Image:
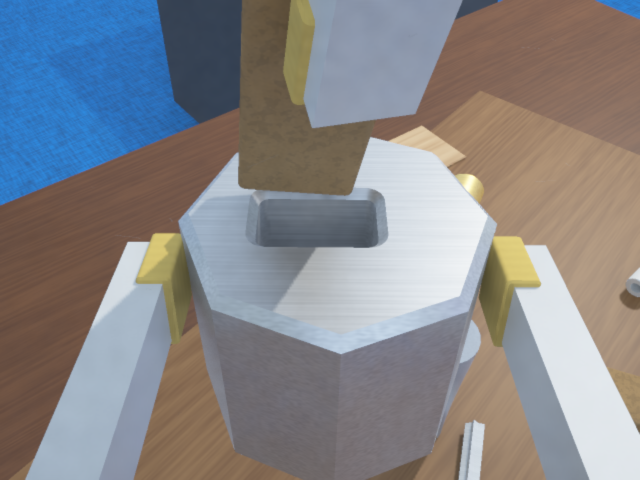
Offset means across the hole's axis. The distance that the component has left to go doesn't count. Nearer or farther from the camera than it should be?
farther
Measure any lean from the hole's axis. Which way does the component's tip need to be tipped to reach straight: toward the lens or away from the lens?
Toward the lens, by 20°.
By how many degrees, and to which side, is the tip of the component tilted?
6° to the left
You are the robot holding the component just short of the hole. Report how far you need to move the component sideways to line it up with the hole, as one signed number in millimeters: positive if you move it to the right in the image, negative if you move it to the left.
+4.7 mm
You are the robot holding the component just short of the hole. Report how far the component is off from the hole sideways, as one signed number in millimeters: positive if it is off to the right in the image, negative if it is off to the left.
-4.7 mm
